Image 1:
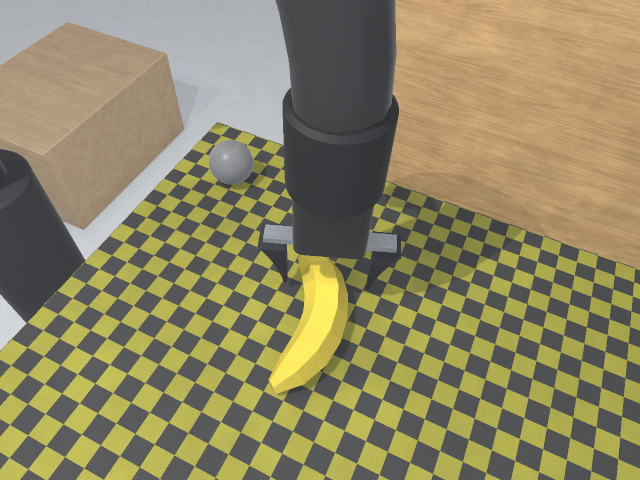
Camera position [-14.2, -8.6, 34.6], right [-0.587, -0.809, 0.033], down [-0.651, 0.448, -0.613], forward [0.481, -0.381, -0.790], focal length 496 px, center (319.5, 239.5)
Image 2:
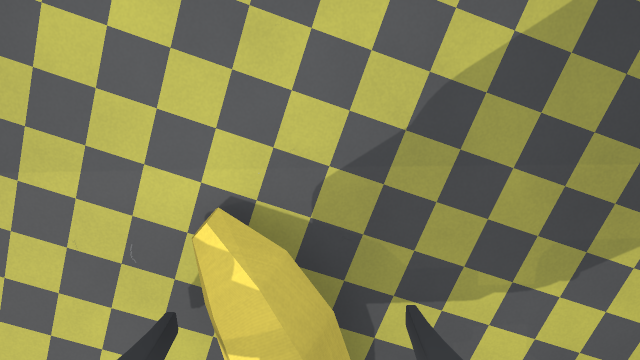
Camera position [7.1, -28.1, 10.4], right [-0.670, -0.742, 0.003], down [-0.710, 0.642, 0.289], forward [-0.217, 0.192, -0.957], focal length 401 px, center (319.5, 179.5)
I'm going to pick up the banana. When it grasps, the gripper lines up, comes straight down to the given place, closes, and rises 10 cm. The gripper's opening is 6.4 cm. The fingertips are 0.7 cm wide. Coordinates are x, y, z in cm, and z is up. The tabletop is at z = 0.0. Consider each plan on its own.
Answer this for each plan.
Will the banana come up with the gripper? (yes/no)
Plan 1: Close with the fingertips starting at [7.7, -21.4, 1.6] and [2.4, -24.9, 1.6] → no
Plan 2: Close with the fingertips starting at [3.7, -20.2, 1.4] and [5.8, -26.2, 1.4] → no
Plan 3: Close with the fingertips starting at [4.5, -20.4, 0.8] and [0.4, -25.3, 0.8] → yes
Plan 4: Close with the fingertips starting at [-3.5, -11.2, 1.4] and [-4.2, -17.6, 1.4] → no
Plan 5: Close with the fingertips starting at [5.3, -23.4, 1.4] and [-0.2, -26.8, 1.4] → no
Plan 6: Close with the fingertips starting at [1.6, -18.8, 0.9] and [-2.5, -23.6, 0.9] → yes
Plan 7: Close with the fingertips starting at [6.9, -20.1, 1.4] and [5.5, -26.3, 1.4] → no
